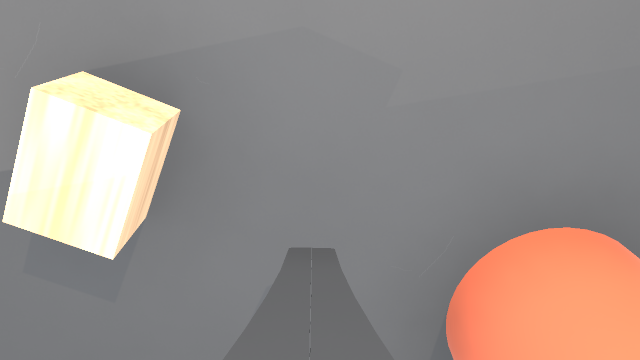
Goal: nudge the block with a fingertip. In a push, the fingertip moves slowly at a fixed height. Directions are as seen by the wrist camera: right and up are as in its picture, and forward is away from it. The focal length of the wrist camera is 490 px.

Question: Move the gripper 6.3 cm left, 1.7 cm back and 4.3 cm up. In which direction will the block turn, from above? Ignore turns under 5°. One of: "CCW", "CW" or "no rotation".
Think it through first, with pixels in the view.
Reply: The push goes from (311, 254) to (82, 106).
In the view, it goes mostly left.
The center of mass is at (97, 162). Projected to the push's height, it's at (83, 172).
The push's line passes above the center of mass.
Pushing left, above the center of mass, turns it counterclockwise.
Answer: CCW
